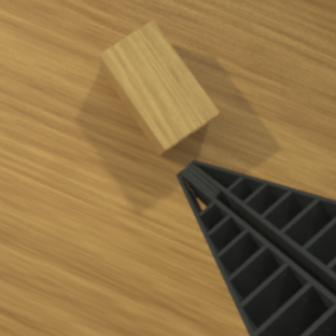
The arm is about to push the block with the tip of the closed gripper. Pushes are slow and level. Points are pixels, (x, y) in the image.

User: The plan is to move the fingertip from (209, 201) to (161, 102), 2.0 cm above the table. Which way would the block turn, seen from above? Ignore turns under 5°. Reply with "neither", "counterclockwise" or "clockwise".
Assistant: neither
